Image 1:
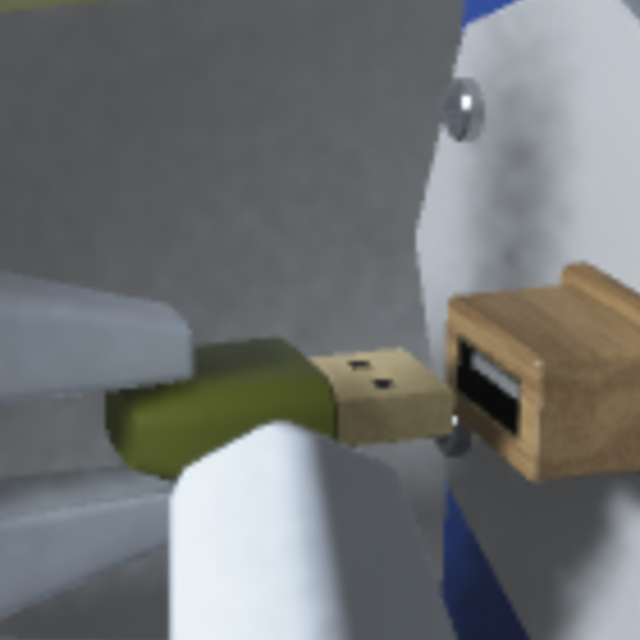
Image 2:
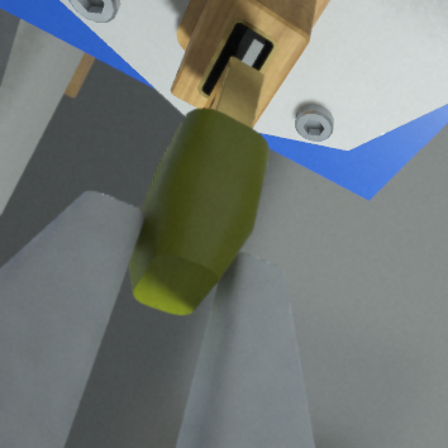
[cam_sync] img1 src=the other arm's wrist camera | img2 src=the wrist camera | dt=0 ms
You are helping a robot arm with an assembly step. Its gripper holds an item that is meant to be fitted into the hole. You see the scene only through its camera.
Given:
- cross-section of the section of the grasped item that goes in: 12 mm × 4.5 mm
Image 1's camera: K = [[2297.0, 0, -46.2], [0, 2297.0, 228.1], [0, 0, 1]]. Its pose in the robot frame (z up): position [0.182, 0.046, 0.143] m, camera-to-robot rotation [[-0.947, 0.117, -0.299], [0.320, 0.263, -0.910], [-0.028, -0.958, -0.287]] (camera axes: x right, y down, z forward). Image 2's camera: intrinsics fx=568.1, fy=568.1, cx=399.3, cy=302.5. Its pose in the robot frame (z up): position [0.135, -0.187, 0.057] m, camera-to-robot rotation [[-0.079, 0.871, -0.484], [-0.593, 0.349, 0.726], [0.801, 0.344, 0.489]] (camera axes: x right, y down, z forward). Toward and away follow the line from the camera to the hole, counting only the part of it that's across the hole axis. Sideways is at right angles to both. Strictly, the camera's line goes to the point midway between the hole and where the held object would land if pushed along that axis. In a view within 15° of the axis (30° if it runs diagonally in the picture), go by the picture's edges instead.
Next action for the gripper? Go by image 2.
It's lined up and straight, so guide it straight in.
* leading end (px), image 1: (428, 390)
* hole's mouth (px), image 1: (487, 386)
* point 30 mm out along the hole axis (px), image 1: (181, 420)
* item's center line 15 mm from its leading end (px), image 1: (275, 407)
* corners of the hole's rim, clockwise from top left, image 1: (459, 338), (519, 383), (517, 437), (457, 389)
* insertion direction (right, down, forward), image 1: [0.98, -0.09, 0.20]
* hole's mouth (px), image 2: (236, 68)
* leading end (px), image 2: (230, 98)
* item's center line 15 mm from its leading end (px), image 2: (205, 181)
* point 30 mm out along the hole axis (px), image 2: (185, 241)
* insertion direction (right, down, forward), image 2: [0.02, -0.83, 0.56]
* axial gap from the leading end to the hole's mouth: 6.0 mm
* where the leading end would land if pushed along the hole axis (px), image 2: (238, 70)
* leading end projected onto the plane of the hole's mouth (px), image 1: (488, 384)
